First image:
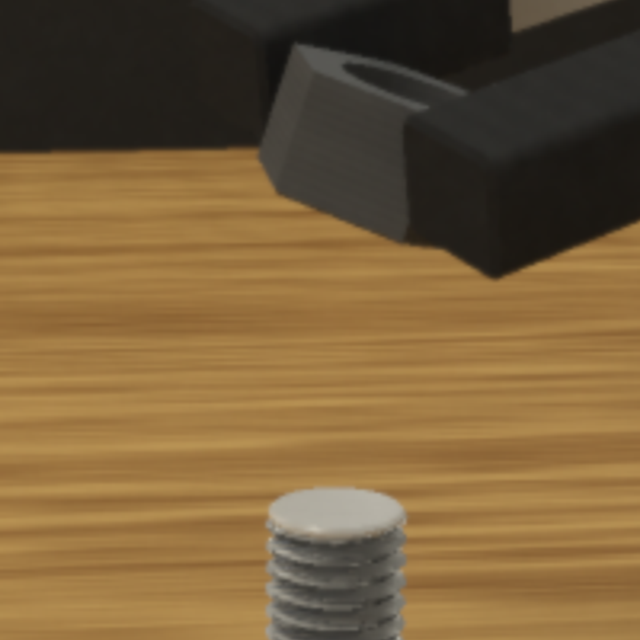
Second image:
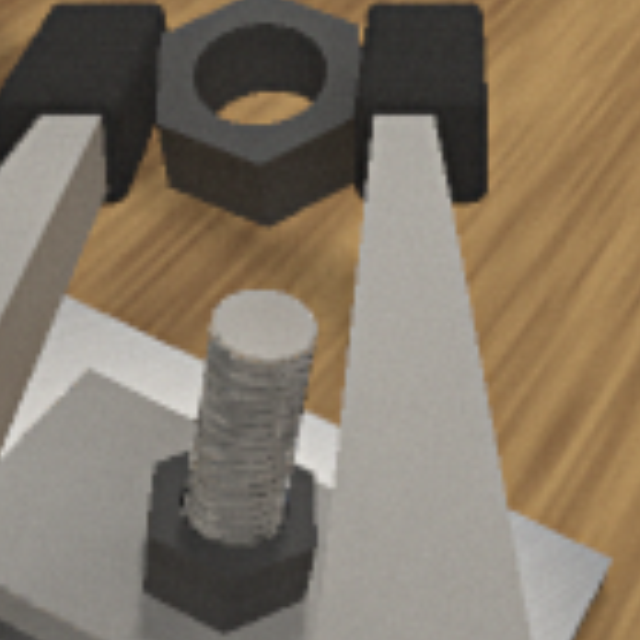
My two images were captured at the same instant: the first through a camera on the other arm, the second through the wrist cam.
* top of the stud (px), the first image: (336, 507)
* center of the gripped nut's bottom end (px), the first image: (376, 209)
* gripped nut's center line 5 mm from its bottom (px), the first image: (400, 139)
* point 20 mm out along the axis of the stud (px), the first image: (340, 227)
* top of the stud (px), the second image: (265, 323)
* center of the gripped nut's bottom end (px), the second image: (268, 140)
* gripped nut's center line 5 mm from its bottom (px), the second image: (263, 101)
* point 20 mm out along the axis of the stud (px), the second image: (294, 149)
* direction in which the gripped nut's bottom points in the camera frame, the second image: [0.00, 0.65, 0.76]
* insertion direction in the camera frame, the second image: [-0.18, 0.81, 0.56]
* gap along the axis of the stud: 22 mm
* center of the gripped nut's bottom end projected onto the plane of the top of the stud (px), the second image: (238, 330)
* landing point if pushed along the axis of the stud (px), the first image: (371, 513)
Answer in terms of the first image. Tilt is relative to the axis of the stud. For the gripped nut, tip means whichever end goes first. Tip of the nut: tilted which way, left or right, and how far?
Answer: 18° to the left
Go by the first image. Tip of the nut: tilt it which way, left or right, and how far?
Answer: 18° to the right
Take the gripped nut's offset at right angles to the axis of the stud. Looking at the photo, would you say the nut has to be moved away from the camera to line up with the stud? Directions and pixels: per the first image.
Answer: Yes
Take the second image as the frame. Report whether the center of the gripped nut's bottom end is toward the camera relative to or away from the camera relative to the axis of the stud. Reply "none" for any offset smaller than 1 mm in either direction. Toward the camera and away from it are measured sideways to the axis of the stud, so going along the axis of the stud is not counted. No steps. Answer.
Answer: toward
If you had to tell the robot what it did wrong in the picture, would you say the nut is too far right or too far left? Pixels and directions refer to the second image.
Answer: I'd say it's too far left.
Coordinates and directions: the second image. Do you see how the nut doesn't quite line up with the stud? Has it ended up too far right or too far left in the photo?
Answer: It's ended up too far left.
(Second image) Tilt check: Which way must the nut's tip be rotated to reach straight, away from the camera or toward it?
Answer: The tip must be rotated 15° toward the camera.
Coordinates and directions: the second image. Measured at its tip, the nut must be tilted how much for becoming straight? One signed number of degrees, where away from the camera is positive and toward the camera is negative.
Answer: -15°
